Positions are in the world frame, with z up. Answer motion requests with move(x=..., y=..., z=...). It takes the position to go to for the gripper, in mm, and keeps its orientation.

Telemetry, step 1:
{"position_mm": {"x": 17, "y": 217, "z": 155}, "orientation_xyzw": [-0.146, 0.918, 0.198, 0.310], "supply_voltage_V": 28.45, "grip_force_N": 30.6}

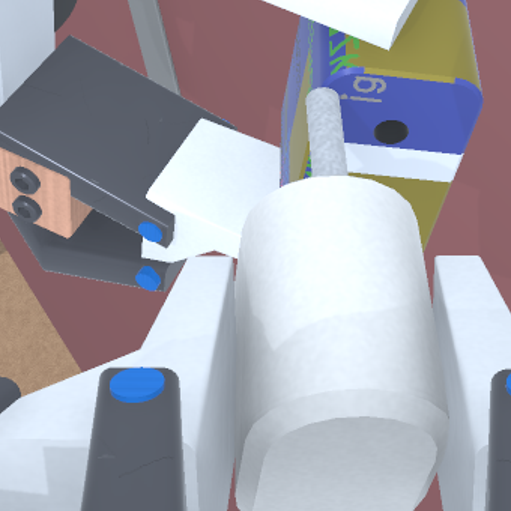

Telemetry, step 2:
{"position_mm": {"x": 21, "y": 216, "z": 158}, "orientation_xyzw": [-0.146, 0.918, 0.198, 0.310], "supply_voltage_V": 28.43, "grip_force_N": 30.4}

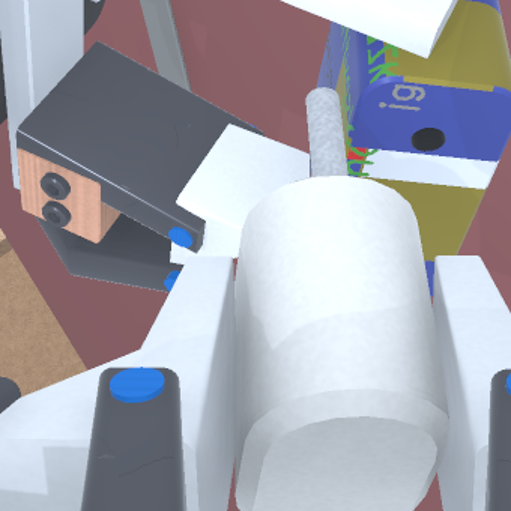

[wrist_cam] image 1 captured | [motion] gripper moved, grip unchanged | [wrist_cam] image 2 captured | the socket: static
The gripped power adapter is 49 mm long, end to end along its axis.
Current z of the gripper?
158
